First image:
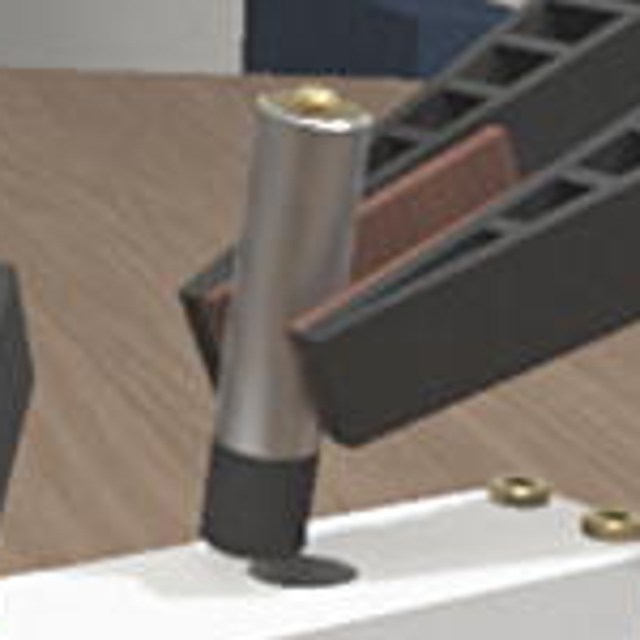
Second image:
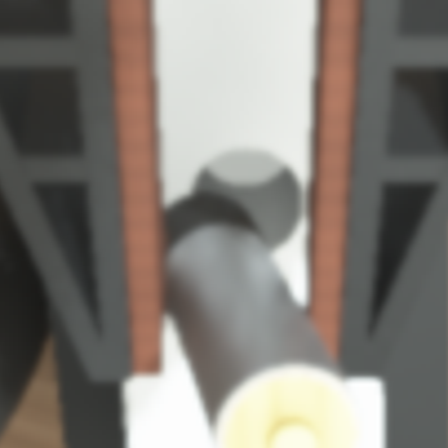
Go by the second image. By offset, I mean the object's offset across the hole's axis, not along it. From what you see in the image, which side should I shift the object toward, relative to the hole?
The right
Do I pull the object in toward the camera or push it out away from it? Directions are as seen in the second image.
Pull it in toward the camera, 3.3 mm.
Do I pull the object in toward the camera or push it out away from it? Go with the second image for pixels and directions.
Pull it in toward the camera, 3.3 mm.
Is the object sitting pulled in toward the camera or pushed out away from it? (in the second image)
Pushed out away from the camera, 3.3 mm.
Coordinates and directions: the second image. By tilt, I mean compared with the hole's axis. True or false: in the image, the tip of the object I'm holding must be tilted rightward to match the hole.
True
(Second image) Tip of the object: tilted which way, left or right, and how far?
9° to the left
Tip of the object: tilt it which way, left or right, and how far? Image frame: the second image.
9° to the right
